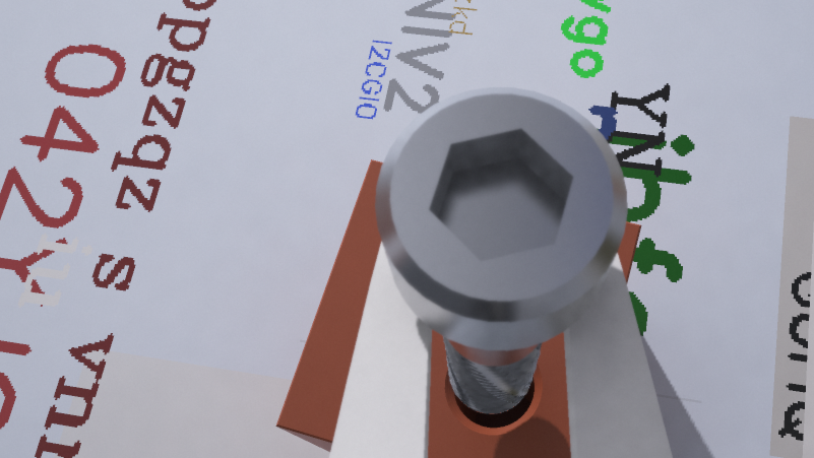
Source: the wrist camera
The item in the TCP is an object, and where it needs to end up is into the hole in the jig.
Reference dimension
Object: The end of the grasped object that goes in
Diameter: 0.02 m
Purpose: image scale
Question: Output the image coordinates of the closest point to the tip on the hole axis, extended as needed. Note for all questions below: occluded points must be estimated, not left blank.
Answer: (491, 378)
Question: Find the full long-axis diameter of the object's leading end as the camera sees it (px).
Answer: 75
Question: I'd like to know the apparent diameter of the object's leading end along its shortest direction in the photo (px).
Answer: 74
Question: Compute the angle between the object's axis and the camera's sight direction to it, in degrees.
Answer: 11
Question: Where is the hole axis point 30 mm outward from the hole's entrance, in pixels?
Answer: (485, 361)
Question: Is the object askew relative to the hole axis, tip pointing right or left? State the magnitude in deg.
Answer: 4 degrees left
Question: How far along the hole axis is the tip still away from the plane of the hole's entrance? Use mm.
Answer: Can't tell exactly when looking along the axis: roughly 0 to 12 mm. A side view would settle it.
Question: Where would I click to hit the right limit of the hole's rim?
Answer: (534, 384)
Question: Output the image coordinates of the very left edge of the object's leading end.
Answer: (453, 374)
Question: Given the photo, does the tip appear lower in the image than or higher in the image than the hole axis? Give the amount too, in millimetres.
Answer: 1.1 mm higher
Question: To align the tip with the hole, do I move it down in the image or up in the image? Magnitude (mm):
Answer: 1.1 mm down
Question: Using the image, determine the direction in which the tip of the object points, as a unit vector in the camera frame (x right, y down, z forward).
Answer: [0.00, 0.35, 0.94]
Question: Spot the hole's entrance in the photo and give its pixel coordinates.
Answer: (493, 385)
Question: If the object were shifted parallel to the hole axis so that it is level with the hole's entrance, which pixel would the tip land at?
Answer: (493, 380)
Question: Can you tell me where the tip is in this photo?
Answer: (490, 374)
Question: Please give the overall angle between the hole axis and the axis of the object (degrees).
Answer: 4
